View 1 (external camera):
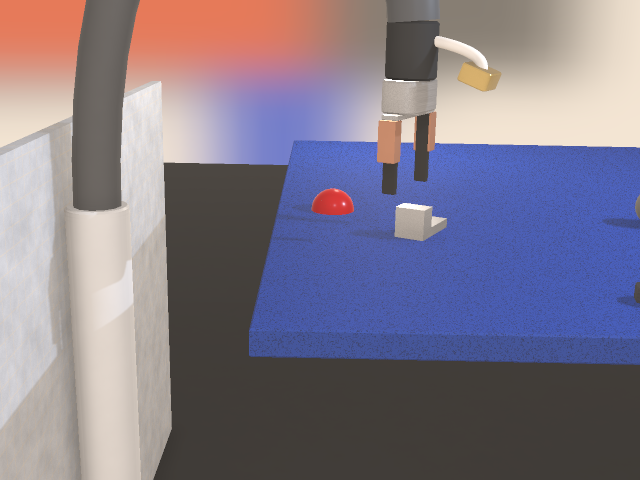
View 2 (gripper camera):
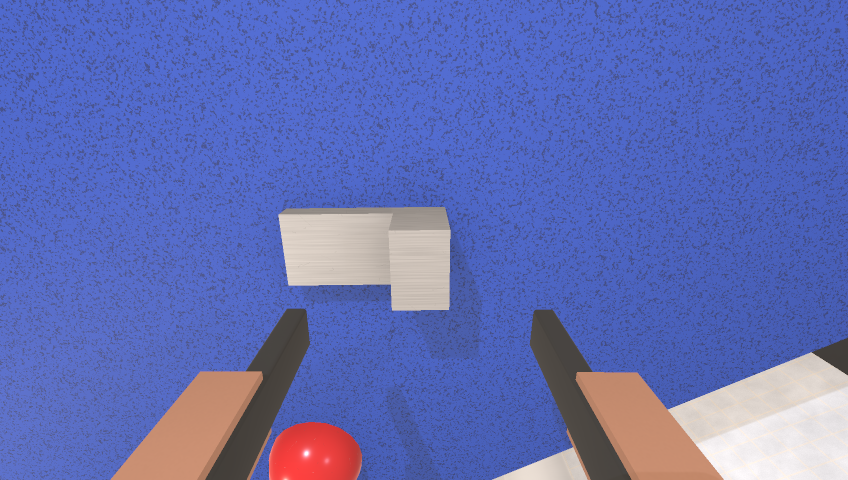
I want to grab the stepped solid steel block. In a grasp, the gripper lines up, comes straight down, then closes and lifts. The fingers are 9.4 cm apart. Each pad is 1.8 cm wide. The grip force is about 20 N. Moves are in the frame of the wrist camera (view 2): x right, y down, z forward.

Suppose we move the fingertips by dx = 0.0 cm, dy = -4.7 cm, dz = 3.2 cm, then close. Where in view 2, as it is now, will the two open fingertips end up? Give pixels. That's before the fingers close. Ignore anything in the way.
[328, 218] and [514, 219]

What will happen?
It's held firmly, and lifts cleanly.
